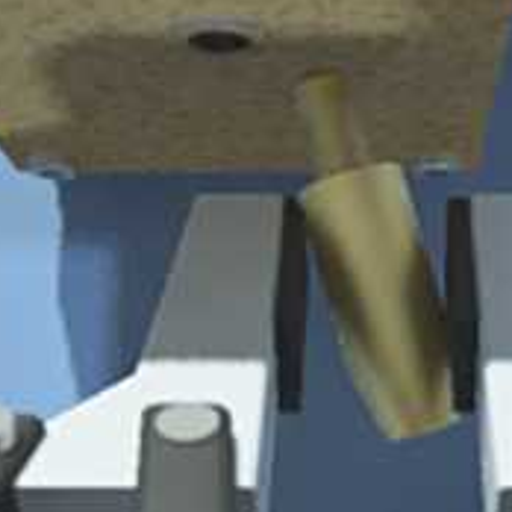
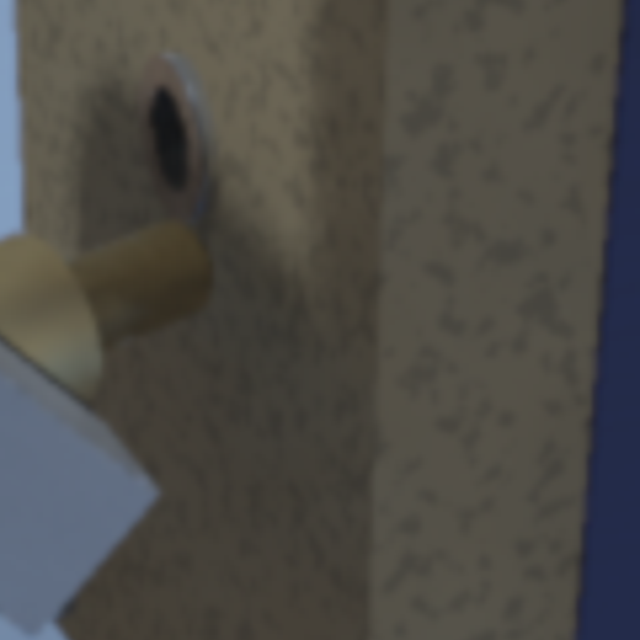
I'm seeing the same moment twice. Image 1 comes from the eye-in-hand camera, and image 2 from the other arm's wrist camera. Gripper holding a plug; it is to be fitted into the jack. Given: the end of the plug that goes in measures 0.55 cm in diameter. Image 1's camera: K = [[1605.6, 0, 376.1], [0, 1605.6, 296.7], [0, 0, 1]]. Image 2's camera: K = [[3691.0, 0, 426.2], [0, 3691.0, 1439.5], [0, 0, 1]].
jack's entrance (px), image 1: [219, 41]
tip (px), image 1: [316, 76]
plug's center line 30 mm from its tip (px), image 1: [406, 374]
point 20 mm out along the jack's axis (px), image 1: [215, 247]
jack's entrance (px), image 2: [170, 139]
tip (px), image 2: [193, 262]
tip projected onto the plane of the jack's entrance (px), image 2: [230, 255]
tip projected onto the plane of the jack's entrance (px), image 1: [316, 53]
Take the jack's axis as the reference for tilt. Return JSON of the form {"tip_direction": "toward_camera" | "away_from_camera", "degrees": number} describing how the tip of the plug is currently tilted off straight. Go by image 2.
{"tip_direction": "away_from_camera", "degrees": 14}
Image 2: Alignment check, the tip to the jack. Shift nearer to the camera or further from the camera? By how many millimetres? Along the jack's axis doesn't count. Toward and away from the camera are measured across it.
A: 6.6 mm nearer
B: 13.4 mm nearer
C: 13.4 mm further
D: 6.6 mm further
D
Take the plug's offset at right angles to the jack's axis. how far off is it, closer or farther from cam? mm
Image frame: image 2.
closer, 6.6 mm
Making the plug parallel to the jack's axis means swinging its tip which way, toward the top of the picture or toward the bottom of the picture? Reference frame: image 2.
down
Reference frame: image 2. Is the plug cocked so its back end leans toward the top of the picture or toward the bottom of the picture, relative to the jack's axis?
down
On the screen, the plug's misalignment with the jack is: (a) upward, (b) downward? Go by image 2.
(b) downward
